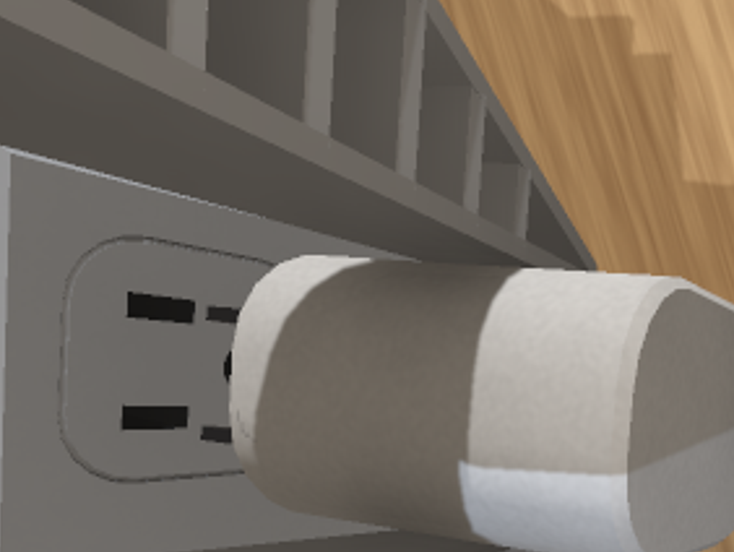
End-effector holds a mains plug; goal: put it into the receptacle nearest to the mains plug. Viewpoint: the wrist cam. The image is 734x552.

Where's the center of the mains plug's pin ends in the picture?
[269, 378]

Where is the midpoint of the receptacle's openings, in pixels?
[201, 365]

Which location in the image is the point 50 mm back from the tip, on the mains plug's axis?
[666, 423]

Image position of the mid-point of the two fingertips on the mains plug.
[551, 409]

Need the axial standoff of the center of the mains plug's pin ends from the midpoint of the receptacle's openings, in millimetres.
12.7 mm

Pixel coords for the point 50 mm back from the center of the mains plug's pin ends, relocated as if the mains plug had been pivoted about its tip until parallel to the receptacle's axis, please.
[662, 460]

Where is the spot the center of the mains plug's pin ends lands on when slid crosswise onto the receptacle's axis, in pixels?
[284, 382]

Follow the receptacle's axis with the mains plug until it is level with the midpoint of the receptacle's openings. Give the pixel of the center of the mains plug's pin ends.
[186, 361]

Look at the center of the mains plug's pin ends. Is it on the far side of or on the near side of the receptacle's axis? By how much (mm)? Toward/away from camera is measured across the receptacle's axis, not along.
near side, 2.0 mm

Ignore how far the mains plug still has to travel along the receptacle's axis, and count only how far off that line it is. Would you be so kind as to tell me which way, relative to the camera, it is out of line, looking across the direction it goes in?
Toward the camera

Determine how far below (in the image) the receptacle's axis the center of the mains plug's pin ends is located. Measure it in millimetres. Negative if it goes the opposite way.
-0.1

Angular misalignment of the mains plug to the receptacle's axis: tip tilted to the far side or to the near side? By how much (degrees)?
far side, 1°

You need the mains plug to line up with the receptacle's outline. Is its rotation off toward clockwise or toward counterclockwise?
It's off toward clockwise.

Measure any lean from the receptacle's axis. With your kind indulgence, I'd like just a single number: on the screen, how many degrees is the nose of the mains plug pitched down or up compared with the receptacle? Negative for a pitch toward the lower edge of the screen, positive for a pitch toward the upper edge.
-4°

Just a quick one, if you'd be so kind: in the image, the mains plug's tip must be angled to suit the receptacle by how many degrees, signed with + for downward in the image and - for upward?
-4°

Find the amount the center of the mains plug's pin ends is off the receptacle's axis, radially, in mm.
2.0 mm
